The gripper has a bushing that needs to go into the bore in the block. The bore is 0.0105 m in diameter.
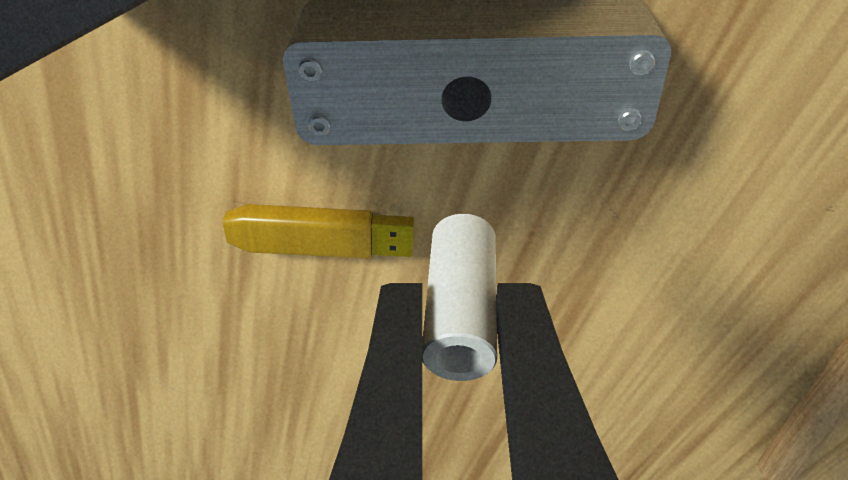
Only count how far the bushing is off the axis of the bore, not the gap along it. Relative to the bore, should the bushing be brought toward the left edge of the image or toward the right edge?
It should be brought toward the right edge.
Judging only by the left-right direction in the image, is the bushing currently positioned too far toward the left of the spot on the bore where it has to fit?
Yes
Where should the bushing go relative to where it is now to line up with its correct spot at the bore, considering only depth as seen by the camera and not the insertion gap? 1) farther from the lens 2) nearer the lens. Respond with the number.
2
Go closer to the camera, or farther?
Closer.
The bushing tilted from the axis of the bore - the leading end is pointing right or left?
Right
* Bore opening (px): (466, 99)
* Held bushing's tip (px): (463, 238)
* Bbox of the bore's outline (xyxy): [441, 76, 491, 121]
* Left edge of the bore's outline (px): (441, 101)
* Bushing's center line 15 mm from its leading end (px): (460, 308)
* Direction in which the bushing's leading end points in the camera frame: [0.07, -0.66, 0.74]
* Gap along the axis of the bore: 43 mm
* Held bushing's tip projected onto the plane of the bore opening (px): (458, 103)
